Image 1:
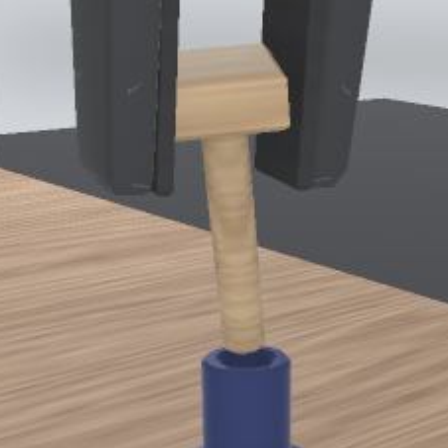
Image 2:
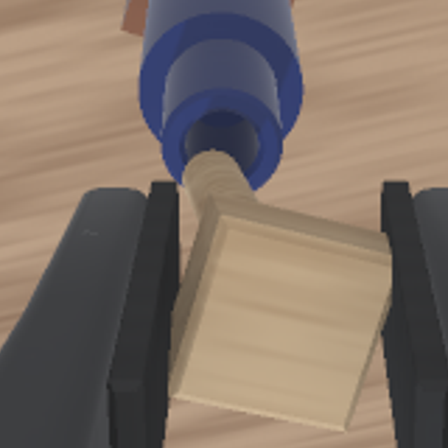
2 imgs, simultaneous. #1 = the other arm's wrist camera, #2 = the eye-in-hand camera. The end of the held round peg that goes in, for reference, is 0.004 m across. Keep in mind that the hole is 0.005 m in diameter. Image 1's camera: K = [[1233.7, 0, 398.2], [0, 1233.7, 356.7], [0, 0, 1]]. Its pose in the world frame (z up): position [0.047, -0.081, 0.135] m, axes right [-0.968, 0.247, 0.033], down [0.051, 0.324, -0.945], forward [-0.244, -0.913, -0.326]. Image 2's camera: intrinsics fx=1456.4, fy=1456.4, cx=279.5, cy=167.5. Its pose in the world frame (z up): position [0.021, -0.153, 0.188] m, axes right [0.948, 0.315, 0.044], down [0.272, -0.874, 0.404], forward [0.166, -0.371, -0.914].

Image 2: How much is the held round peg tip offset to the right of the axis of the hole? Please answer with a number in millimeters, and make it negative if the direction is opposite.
-0.8
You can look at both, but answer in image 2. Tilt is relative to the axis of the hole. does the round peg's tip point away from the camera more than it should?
yes
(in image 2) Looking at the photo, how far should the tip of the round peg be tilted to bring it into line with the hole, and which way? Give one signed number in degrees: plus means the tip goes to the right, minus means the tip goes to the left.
8°
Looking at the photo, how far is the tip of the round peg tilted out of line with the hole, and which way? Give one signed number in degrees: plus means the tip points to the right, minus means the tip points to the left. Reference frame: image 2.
-8°
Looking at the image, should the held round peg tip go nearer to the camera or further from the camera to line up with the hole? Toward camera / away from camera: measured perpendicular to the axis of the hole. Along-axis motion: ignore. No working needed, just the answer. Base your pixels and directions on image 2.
Nearer
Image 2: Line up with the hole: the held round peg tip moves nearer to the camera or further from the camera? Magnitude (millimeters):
2.0 mm nearer
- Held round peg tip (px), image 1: (244, 345)
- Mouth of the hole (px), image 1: (246, 357)
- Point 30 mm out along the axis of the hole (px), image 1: (243, 24)
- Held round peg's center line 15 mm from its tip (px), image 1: (230, 197)
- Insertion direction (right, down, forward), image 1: [-0.03, 0.94, 0.33]
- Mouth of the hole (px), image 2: (222, 147)
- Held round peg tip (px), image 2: (210, 177)
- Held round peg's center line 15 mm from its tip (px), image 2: (247, 250)
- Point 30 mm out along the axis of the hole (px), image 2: (226, 386)
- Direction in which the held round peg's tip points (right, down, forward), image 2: [-0.19, -0.28, 0.94]
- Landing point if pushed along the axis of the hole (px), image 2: (210, 174)
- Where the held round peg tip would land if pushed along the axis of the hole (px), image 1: (244, 350)
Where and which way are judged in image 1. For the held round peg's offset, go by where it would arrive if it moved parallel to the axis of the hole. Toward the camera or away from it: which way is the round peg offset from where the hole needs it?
Away
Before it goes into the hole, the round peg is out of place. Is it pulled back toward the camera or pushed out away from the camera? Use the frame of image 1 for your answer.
Pushed out
